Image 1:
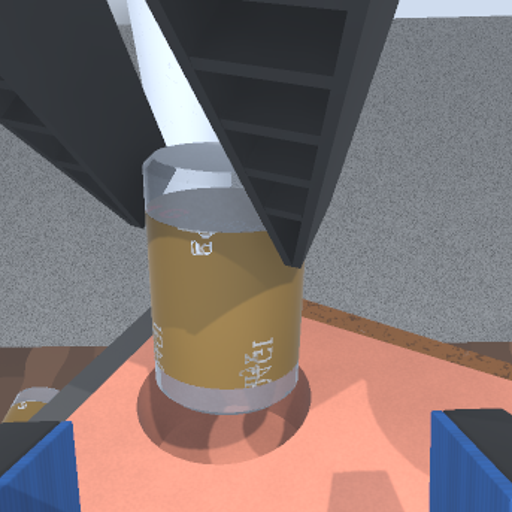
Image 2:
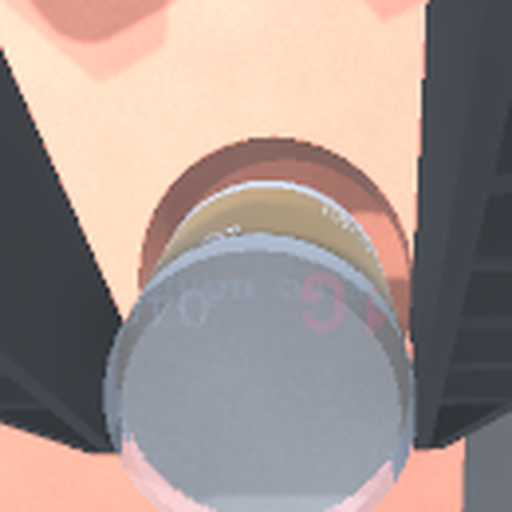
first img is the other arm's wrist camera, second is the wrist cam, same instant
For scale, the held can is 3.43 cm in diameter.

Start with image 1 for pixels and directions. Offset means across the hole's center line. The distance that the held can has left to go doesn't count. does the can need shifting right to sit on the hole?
no
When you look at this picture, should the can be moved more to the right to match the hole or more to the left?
left
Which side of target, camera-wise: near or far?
Far.
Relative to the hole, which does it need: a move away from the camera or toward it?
toward
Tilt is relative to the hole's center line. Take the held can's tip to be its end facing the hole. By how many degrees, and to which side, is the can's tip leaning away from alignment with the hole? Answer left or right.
5 degrees, left
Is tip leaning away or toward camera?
toward
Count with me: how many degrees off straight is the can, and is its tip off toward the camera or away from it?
13 degrees, toward the camera.
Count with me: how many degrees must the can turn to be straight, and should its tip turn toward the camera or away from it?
13 degrees, away from the camera.
